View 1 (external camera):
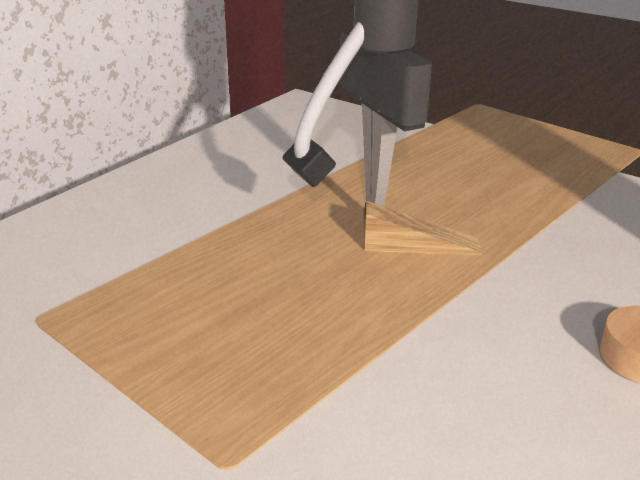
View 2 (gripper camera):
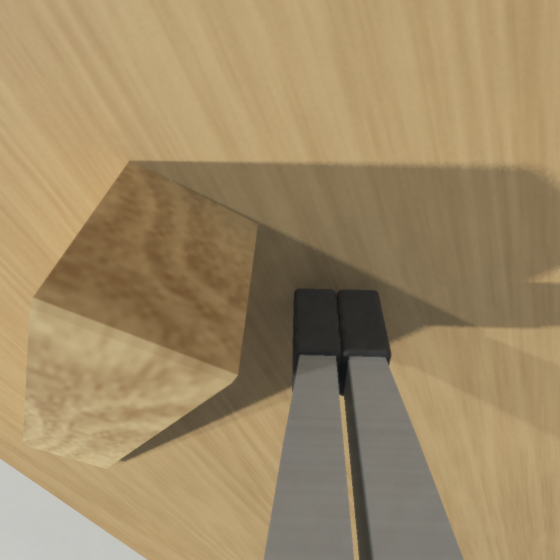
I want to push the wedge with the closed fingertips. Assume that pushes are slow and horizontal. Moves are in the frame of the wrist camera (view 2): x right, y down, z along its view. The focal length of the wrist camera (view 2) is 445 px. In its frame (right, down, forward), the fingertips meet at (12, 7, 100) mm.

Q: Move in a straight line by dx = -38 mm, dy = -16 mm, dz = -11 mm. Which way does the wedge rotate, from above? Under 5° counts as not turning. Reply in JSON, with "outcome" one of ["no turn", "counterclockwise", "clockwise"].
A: {"outcome": "counterclockwise"}
